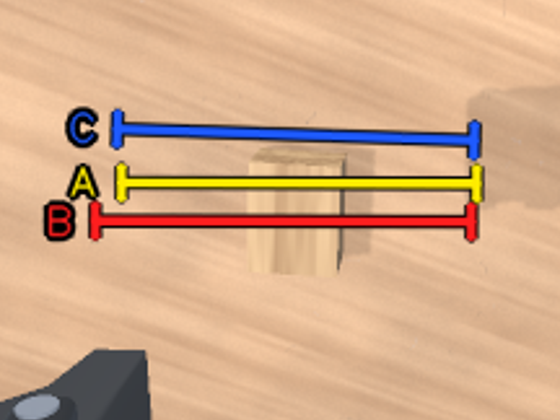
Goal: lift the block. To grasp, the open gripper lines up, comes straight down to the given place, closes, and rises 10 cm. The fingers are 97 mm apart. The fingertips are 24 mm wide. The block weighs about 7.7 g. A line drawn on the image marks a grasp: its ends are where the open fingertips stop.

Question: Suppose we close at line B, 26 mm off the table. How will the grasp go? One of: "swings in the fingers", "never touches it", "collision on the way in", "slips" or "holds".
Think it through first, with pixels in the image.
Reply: Open fingertips: (95, 220) and (471, 221)
Way in: clear.
Between the pads: nothing. They close 8 mm short of it.
Answer: never touches it
